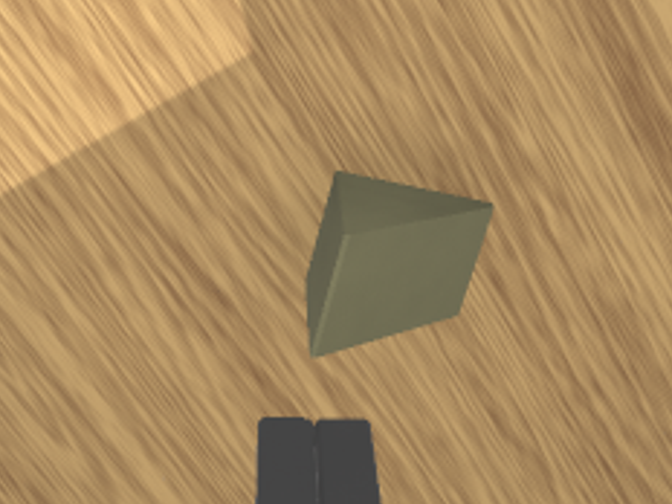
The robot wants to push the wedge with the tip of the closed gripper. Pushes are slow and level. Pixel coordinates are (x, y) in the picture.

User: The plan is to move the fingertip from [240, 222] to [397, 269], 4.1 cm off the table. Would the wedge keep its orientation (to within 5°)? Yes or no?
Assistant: No

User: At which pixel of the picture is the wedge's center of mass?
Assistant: [379, 260]

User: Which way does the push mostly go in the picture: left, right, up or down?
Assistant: right
